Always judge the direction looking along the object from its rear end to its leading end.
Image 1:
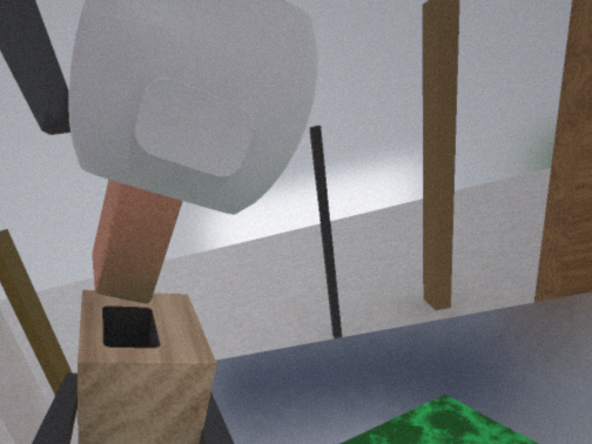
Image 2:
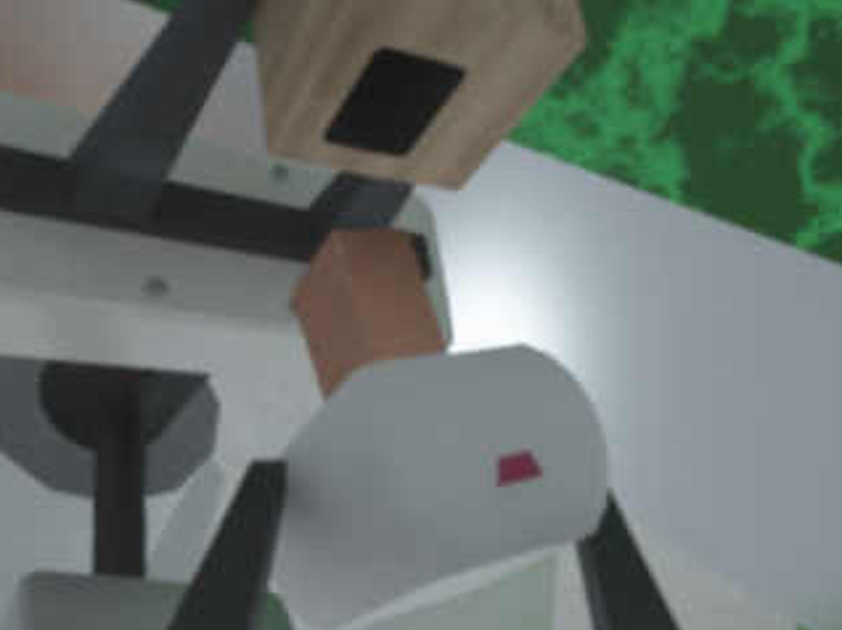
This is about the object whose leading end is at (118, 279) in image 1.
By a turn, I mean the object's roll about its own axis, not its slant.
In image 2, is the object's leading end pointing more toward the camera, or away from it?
away
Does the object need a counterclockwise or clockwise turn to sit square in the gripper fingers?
counterclockwise
